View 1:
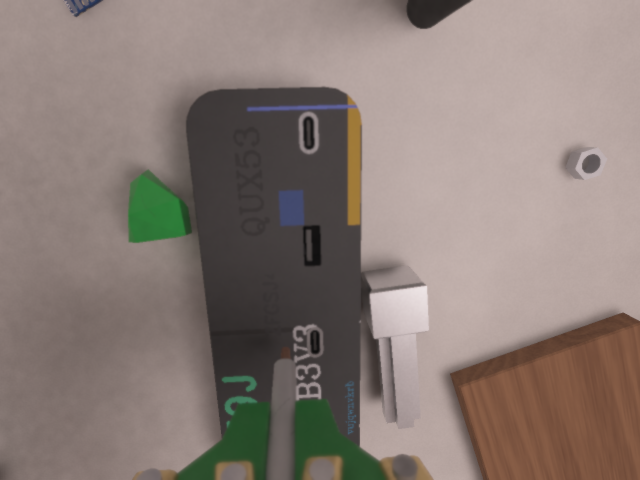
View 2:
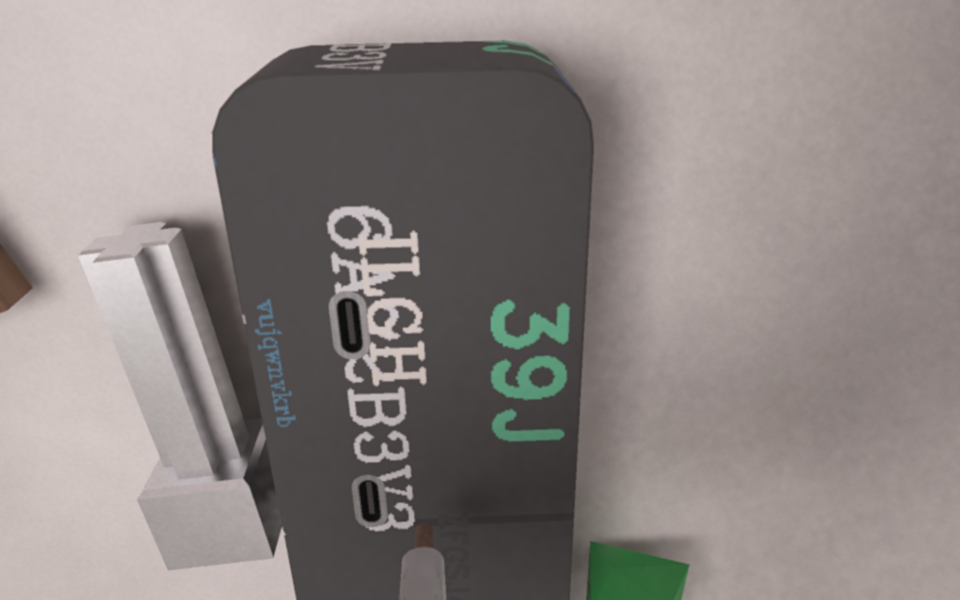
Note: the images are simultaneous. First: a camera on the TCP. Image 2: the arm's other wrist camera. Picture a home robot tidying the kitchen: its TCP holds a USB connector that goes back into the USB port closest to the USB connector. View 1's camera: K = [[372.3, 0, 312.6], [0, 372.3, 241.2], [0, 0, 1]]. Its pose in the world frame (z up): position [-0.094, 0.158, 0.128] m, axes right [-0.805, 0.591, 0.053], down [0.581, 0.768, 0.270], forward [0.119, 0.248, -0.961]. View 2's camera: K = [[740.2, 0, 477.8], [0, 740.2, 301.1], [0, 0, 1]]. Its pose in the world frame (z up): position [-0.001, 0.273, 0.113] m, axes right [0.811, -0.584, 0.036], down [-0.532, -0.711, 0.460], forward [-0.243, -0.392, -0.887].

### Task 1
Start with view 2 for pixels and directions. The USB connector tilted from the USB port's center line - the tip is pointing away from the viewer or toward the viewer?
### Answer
Away
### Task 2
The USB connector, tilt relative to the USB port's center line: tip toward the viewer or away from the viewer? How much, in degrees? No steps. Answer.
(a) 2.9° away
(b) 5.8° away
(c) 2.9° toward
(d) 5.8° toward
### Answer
b
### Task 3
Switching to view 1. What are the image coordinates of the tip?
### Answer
(286, 357)
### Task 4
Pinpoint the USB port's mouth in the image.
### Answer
(315, 342)
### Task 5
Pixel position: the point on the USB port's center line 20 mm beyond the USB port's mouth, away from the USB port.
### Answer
(319, 381)
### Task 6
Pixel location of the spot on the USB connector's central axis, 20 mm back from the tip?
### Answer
(284, 410)
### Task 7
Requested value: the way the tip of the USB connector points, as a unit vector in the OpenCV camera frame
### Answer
[-0.04, -0.37, 0.93]
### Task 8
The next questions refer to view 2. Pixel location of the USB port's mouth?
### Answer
(369, 501)
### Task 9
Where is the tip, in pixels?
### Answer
(425, 544)
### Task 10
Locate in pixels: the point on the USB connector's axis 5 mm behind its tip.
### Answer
(424, 567)
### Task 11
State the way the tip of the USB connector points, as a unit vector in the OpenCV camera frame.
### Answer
[-0.04, -0.37, 0.93]
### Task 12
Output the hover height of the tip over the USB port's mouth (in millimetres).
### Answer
9.0
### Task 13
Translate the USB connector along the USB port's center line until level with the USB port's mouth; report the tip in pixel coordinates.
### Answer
(426, 502)
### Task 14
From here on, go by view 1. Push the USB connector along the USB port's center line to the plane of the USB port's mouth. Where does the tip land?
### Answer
(286, 341)
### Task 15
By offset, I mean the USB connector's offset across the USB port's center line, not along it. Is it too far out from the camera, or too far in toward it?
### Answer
Too far in toward the camera, 0.7 mm.
